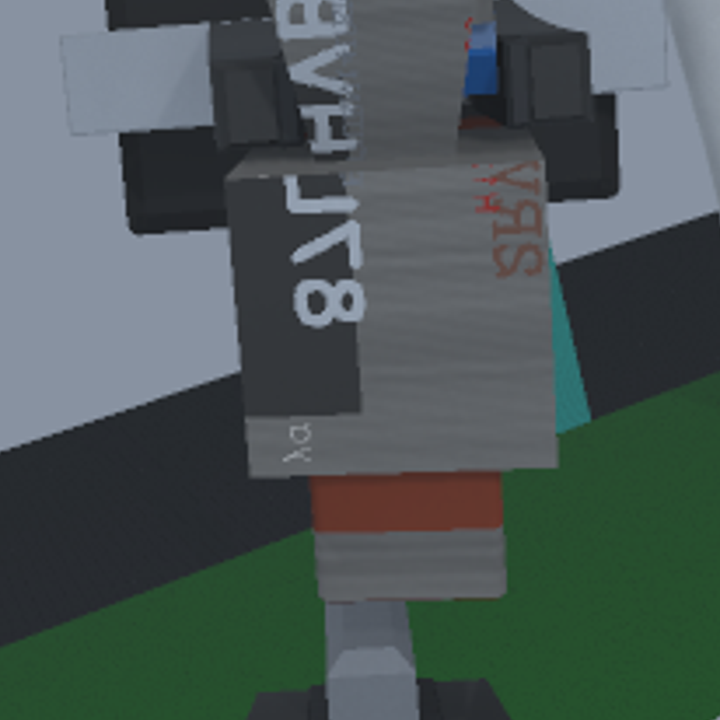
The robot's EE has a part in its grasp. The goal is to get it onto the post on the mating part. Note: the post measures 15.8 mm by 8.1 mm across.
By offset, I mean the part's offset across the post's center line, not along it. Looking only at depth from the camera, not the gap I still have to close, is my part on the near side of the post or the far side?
It's on the near side.
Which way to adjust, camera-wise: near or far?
Far.
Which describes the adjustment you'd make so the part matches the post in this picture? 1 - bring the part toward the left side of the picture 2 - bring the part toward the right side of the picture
1
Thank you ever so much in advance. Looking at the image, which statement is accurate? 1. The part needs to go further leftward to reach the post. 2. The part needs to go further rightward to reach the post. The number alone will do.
1
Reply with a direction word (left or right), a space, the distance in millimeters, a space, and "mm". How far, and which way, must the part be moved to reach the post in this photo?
left 4.9 mm
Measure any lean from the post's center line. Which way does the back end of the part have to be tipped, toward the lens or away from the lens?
Away from the lens
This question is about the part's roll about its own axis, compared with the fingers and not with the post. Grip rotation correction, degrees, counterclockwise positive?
+5°
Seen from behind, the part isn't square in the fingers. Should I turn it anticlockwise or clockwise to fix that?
anticlockwise
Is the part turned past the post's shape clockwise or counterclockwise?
clockwise
